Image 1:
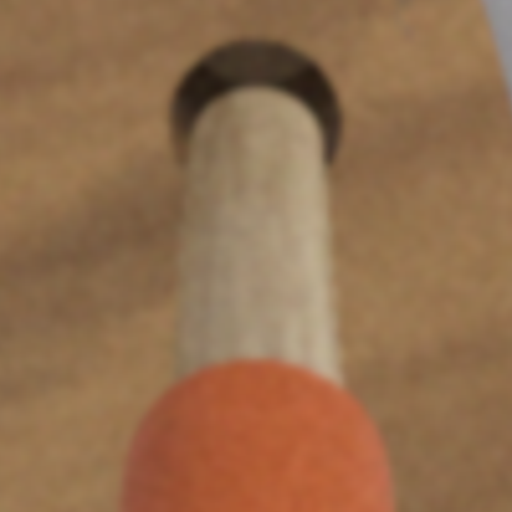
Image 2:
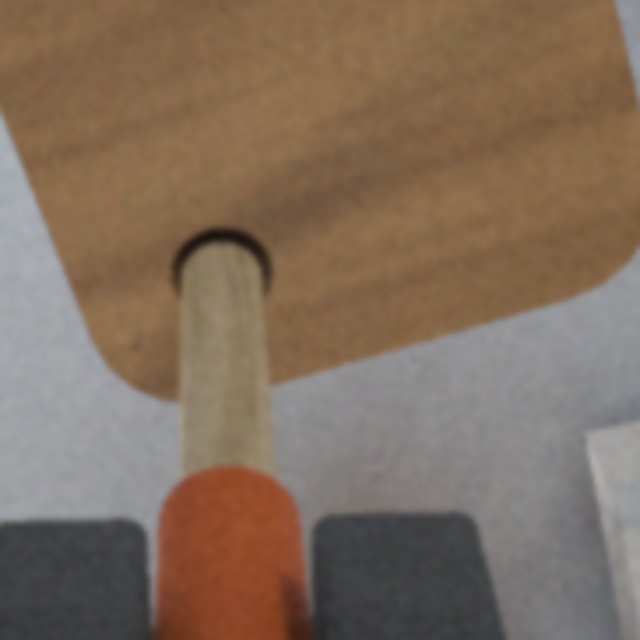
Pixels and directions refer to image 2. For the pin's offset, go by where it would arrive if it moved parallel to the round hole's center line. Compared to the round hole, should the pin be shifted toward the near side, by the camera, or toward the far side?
Toward the far side, 0.6 mm.
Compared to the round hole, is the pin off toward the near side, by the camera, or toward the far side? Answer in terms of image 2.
Toward the near side, 0.6 mm.
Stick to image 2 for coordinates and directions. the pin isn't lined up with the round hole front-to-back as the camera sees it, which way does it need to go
back, away from the camera
